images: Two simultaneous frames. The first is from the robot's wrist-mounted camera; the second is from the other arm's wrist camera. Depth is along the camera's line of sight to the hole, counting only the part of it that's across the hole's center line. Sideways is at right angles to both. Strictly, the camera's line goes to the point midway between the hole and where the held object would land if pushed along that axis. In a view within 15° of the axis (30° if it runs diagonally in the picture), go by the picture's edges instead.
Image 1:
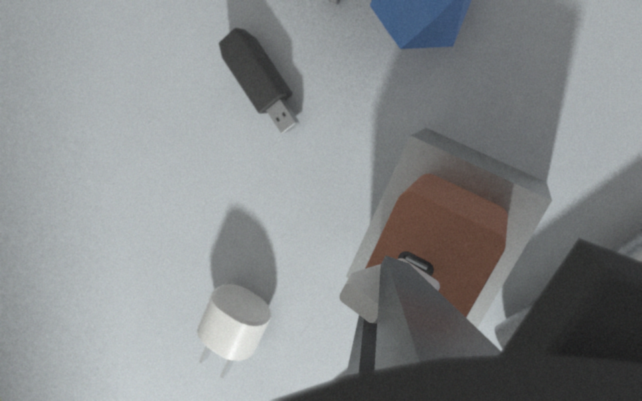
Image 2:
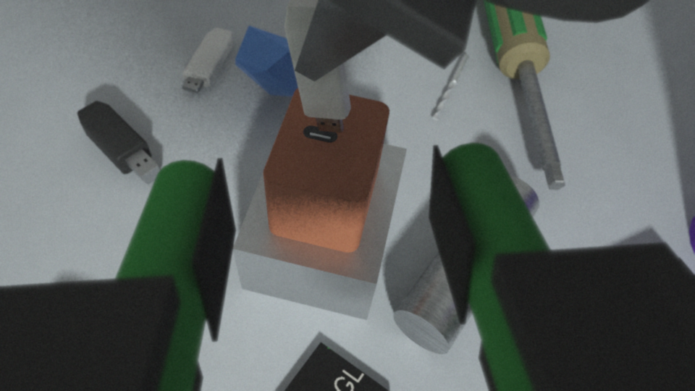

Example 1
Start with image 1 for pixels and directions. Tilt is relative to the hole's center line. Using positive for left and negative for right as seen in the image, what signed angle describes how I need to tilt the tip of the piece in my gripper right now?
13°
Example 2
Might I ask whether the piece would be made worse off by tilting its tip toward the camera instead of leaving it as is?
No
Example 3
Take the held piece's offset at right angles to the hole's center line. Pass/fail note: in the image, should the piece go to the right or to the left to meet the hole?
To the left
